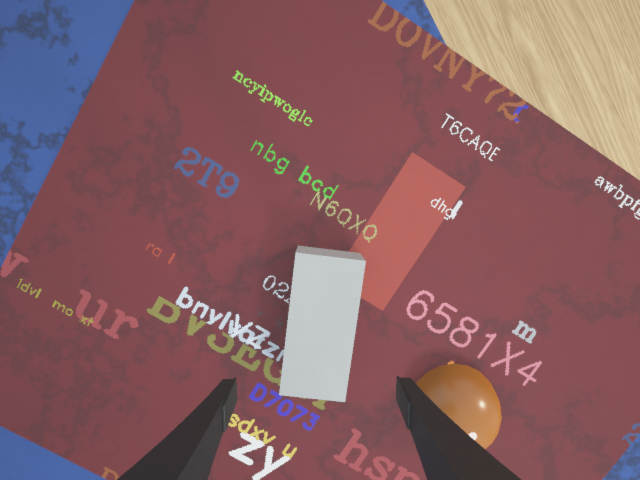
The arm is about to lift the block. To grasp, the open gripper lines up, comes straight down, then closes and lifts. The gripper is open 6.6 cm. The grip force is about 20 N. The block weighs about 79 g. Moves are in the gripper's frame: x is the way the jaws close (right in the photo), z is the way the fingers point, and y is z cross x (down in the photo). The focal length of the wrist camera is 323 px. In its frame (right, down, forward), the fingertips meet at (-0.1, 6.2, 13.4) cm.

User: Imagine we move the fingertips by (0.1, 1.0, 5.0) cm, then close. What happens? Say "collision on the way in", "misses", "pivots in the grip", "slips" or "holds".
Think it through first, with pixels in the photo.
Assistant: Open fingertips: (261, 353) and (376, 352)
Their height above the table: 2.9 cm
Way in: clear.
Between the pads: nothing. They close 0.4 cm short of it.
Answer: misses

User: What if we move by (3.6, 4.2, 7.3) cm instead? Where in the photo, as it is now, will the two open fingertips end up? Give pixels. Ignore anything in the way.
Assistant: (320, 381) and (420, 380)
